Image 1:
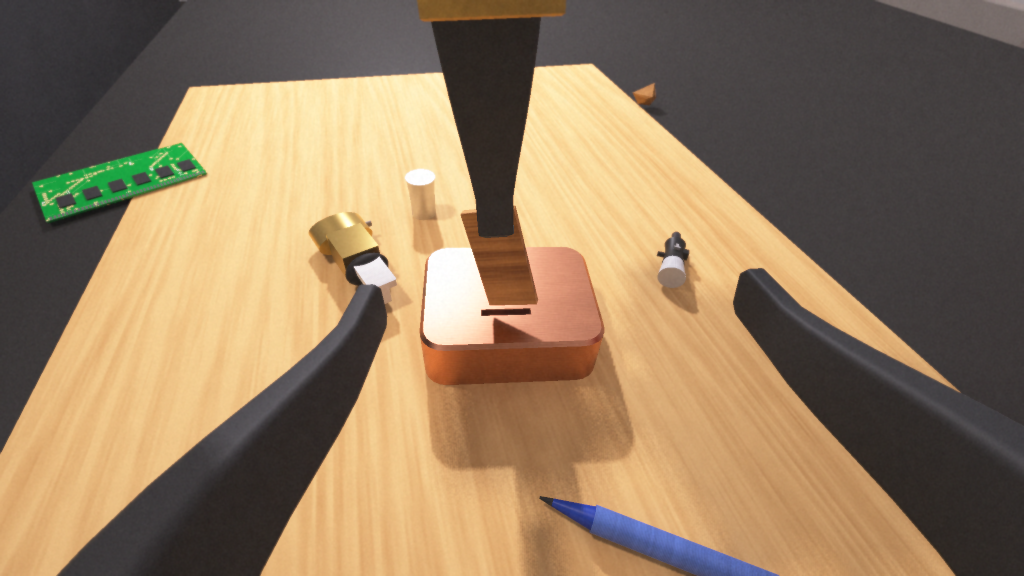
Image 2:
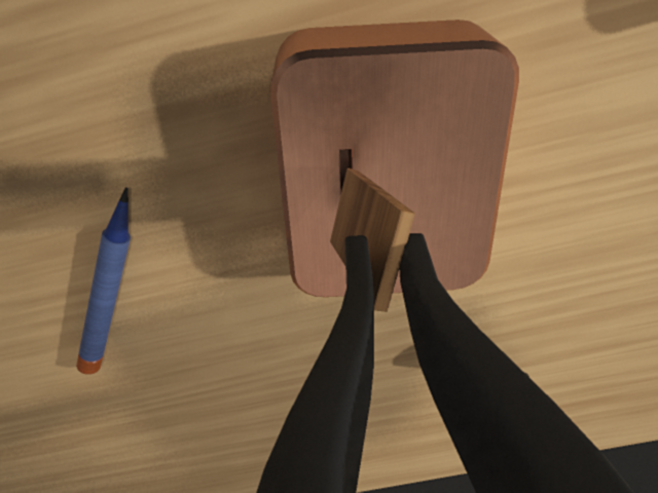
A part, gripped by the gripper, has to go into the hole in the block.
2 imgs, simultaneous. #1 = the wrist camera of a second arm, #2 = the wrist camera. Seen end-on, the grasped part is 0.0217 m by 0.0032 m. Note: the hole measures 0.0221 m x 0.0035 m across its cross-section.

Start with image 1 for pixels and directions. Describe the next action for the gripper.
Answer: Tilt the part's rear end 16° to the right and 8° toward the viewer, pivoting on its tip. Twist it 17° anticlockwise, as seen from its rear end. Shift the part 3.1 mm to the left and 1.0 mm away from the viewer. Then push it straight in.
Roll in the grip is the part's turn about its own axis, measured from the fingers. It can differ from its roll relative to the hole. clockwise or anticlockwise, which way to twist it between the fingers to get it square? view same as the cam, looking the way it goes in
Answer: anticlockwise
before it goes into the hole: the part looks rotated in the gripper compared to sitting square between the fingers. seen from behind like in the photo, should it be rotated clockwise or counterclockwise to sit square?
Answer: counterclockwise
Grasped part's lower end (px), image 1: (513, 303)
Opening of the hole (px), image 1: (506, 311)
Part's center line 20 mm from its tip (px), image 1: (503, 265)
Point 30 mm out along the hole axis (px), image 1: (508, 262)
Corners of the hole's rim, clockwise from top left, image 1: (481, 309), (529, 308), (530, 314), (481, 315)
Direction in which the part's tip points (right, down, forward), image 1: [0.22, 0.79, 0.57]
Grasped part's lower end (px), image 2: (343, 206)
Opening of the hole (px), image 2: (346, 184)
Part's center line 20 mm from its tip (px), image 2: (361, 226)
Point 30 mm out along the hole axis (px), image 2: (354, 242)
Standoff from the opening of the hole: 7.2 mm
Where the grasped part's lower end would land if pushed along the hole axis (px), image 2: (342, 194)
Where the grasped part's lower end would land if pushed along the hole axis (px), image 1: (512, 314)
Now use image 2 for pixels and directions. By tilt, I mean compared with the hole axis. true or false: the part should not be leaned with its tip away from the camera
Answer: true
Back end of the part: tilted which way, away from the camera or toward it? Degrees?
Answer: Toward the camera, 14°
